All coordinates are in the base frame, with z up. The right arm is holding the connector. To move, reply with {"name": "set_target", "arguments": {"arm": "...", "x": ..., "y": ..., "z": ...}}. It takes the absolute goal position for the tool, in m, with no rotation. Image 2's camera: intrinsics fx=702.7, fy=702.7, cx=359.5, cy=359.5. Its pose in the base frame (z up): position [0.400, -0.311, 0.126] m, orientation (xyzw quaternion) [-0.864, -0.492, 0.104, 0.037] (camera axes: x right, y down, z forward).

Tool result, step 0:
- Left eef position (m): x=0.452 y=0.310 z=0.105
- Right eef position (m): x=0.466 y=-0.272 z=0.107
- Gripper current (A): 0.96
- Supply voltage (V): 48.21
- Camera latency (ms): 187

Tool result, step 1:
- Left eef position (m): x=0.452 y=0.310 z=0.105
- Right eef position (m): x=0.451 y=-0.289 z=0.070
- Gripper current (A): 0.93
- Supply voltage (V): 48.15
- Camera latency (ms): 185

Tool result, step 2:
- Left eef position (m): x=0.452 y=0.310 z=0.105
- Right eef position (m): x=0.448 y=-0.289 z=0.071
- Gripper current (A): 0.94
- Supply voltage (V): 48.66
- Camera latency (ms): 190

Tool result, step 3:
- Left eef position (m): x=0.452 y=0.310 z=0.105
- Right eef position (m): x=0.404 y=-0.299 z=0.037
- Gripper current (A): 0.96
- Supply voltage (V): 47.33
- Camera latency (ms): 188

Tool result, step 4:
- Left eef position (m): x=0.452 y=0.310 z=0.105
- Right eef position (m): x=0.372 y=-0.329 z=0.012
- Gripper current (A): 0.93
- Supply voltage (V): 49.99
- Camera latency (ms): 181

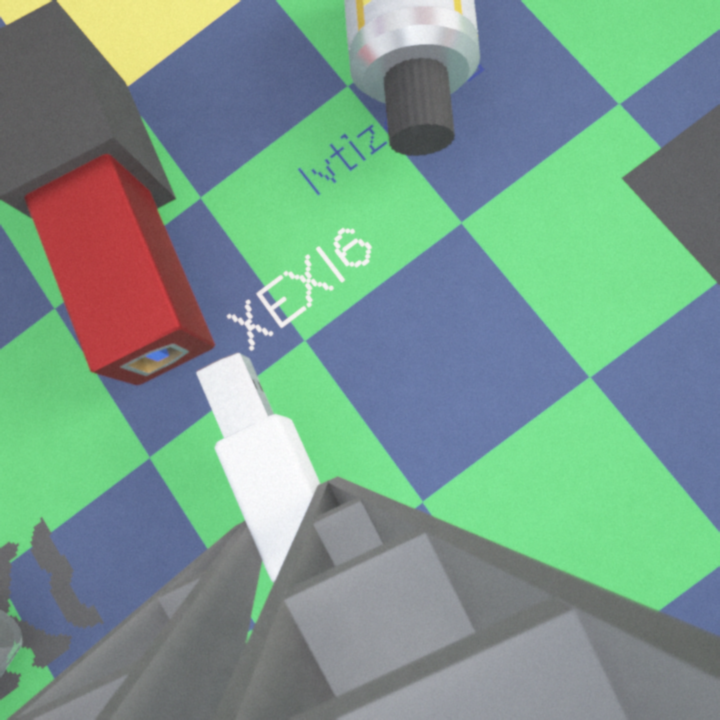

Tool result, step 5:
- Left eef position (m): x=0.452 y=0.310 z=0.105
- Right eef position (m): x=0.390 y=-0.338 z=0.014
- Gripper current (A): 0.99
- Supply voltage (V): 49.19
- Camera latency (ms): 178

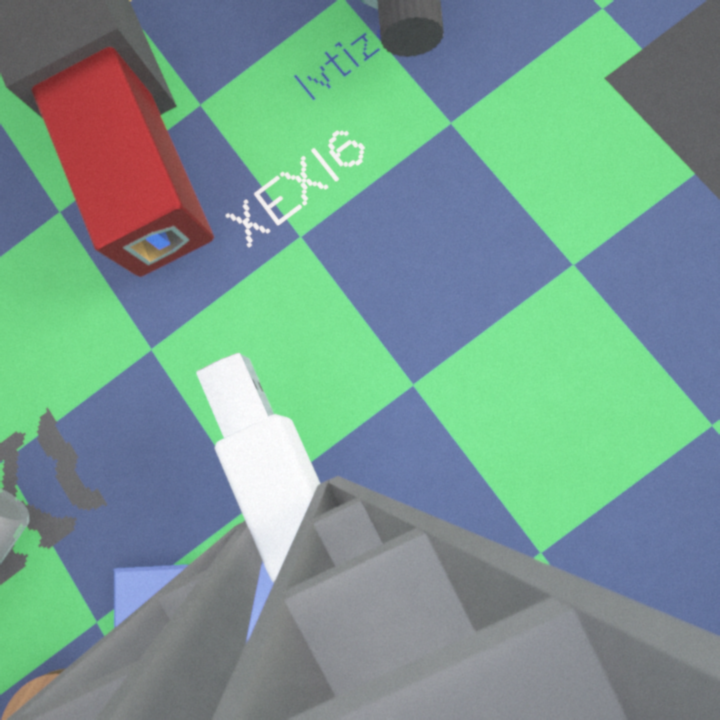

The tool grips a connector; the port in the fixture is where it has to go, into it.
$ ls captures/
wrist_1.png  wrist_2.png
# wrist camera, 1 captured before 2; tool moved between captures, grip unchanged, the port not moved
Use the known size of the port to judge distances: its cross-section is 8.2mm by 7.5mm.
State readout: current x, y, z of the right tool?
x=0.390 y=-0.338 z=0.014
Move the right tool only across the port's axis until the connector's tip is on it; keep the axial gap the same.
{"name": "set_target", "arguments": {"arm": "right", "x": 0.390, "y": -0.341, "z": 0.012}}
